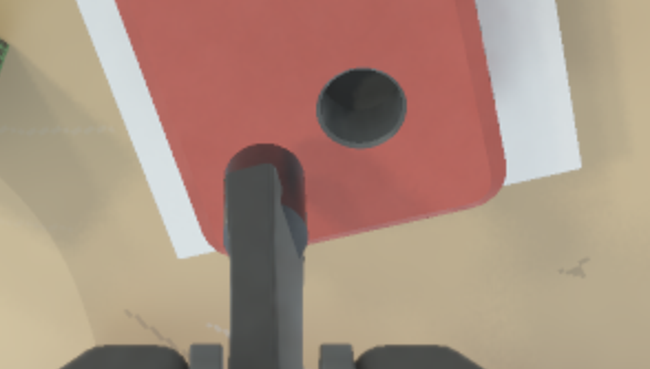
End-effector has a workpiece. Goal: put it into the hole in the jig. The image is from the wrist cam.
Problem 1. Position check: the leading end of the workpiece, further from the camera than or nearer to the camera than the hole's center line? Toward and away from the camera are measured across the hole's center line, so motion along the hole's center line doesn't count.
further
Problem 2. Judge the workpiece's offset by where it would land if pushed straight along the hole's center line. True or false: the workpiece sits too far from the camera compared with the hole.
True
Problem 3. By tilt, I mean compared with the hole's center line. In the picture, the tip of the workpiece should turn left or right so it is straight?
right
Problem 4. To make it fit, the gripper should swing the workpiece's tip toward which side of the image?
Right
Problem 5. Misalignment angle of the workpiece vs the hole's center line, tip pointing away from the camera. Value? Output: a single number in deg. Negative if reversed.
-0.4
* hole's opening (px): x=361, y=109
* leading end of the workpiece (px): x=264, y=176
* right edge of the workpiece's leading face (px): x=304, y=175
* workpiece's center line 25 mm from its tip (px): x=267, y=336
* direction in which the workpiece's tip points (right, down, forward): [0.00, -0.68, 0.74]
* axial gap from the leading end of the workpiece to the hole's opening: 10.2 mm
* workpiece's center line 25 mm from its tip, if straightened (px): x=255, y=334
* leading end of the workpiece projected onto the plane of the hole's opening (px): x=267, y=123
